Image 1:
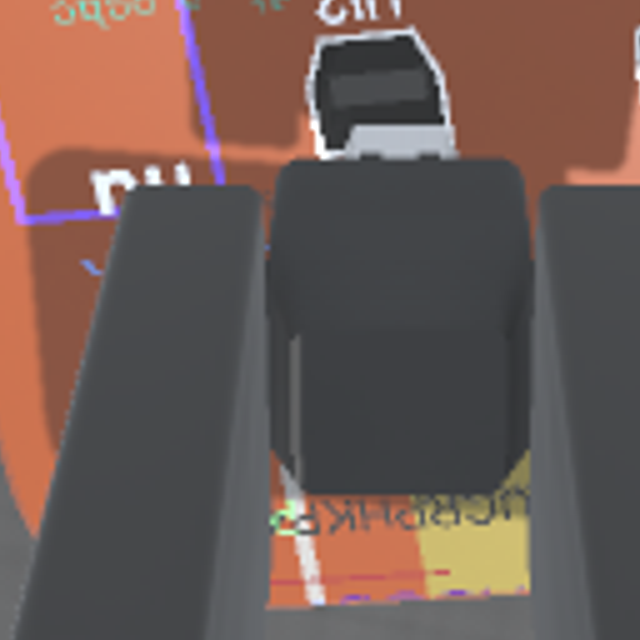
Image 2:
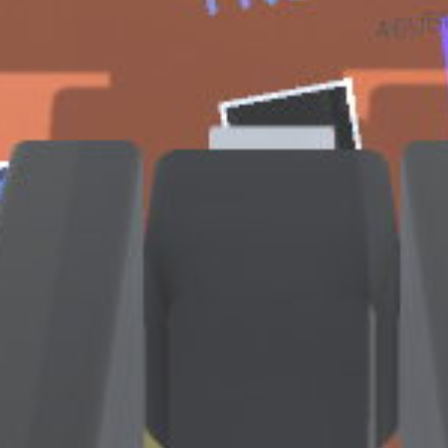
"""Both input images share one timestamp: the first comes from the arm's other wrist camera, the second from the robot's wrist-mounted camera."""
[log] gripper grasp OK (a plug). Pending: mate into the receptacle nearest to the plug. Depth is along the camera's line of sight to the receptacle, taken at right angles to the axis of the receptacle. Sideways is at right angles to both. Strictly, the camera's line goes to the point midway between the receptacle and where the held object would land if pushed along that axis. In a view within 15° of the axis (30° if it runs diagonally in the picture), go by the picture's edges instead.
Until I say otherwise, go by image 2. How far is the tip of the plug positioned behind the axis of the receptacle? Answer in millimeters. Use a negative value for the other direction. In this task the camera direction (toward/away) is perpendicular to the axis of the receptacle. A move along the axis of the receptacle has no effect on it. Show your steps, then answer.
Image 2: tip at x=271, y=179, receptacle at x=294, y=150
Image 1: tip at x=400, y=178, receptacle at x=376, y=92
Let g be the gap along the axis, d the offset away from image 2's camera, and s the offset to the right in image 2
s ≈ -2.2 mm
In image 2 it looks 1.0 mm out along the axis: 0.28 g + 0.96 d + 0.02 s = 1.0
In image 1 it looks 4.6 mm out along the axis: 0.43 g - 0.67 d + 0.6 s = 4.6
Solving: g = 10.6 mm, d = -2.0 mm
=> -2.0
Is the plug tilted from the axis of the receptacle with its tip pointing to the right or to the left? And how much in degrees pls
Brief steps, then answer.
Tip at x=271, y=179
30 mm back along its center line: x=271, y=368
If it were straight, that would be at x=339, y=326
The difference has a component of 79.5 px to the left
At about 18.6 px/mm, that's 79.5 / 18.6 = 4.3 mm
Its rear end leans asin(4.3 / 30) = 8° that way, so its tip points to the right
=> 8° right
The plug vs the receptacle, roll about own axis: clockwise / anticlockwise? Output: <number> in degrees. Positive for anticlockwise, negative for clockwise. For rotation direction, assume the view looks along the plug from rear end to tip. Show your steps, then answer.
Across its tip, its midline runs from x=210, y=179 to x=333, y=179
Matched to the receptacle, that would run from x=211, y=188 to x=332, y=170
So it's rolled about 9° clockwise
=> -9
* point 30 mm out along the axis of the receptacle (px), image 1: x=306, y=315
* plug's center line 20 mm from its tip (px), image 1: x=400, y=314
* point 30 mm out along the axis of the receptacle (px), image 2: x=361, y=281
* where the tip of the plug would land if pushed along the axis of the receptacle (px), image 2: x=253, y=139
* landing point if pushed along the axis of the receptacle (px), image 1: x=419, y=107
